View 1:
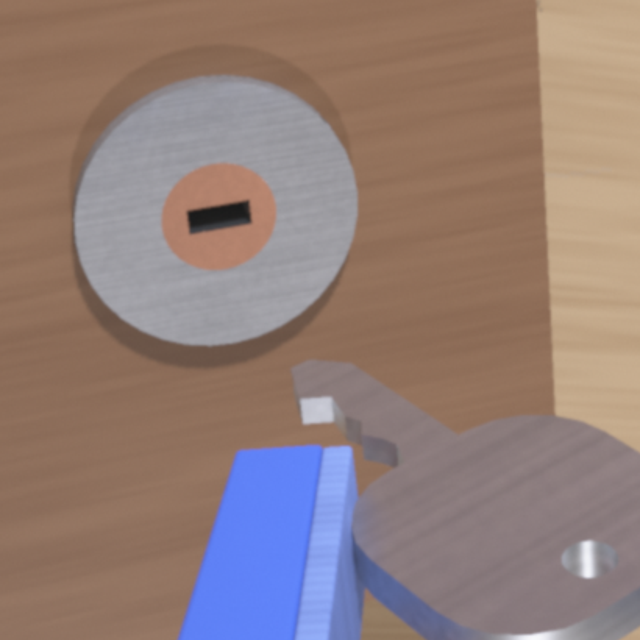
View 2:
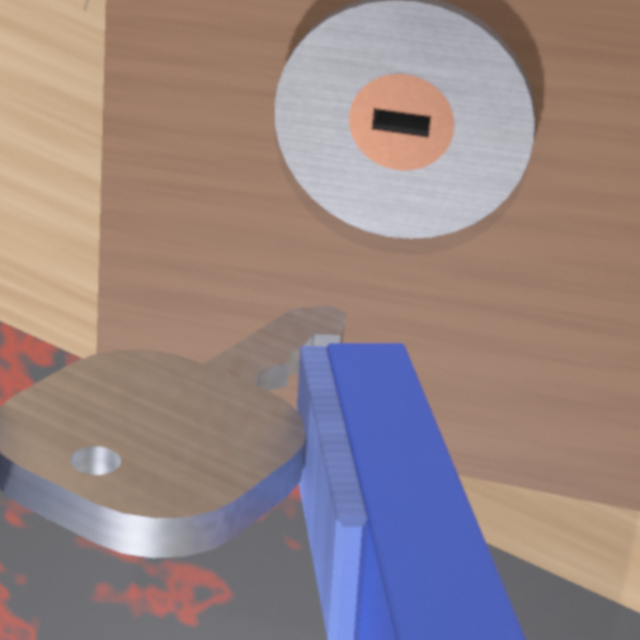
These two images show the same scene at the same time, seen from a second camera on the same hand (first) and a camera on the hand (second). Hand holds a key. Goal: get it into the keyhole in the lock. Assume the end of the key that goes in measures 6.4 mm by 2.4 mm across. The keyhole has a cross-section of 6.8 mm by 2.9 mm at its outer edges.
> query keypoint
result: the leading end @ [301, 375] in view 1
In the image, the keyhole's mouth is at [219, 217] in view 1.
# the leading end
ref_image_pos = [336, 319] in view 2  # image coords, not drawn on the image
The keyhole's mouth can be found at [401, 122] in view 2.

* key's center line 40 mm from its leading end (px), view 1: [626, 603]
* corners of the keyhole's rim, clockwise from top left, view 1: [186, 210], [249, 199], [252, 223], [189, 234]
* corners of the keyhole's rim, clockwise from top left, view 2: [373, 107], [431, 115], [428, 137], [371, 129]
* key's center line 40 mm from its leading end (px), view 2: [64, 499]
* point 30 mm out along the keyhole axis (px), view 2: [360, 234]
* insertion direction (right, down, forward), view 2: [0.30, -0.36, 0.88]
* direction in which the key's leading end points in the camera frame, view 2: [0.63, -0.24, 0.74]
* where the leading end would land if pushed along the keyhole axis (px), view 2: [398, 144]
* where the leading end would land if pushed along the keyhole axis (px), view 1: [216, 192]
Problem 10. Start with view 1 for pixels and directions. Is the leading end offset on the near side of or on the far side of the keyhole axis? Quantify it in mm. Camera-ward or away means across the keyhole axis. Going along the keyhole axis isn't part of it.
near side, 3 mm
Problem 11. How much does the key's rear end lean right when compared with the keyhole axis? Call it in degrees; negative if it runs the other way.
20
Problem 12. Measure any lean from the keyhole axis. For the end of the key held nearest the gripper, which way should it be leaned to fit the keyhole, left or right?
left
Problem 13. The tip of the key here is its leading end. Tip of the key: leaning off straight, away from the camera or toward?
Toward
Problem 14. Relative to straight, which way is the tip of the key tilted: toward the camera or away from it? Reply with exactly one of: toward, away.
toward
